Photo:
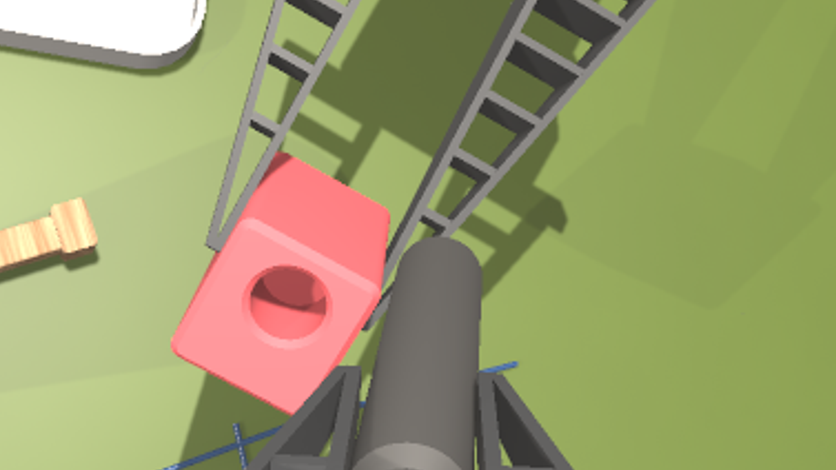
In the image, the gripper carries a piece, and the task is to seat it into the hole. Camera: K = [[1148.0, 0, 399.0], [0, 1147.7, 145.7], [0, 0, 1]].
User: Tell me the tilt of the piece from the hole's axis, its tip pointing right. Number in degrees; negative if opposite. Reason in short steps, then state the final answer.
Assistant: Tip at (439, 272)
50 mm back along its center line: (419, 416)
If it were straight, that would be at (438, 426)
The difference has a component of 20.1 px left
At about 7.71 px/mm, that's 20.1 / 7.71 = 2.6 mm
Its rear end leans asin(2.6 / 50) = 3° that way, so its tip points right
Answer: 3
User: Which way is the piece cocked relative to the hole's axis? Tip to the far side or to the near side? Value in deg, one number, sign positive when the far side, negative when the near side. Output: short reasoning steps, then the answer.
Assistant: If it were straight, the piece would be seen about 23° from end-on
It's seen about 22° from end-on
Its rear end leans 23 - 22 = 1° to the near side, so its tip points to the far side
Answer: 1
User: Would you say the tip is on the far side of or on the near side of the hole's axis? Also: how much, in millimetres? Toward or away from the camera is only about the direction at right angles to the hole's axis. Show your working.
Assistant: Tip at (439, 272), hole at (287, 307)
Gap along the axis ≈ 20.4 mm
Pushed straight in, it lands at (440, 229)
Its miss has a component of 102.9 px to the near side
Scale that way ≈ 4.83 px/mm
Offset = 102.9 / 4.83 = 21.3 mm
Answer: 21.3 mm to the near side
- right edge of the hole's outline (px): (325, 314)
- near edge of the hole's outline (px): (292, 271)
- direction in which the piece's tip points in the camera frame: [0.09, -0.27, 0.96]
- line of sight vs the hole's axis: 26°
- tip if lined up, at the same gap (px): (272, 357)
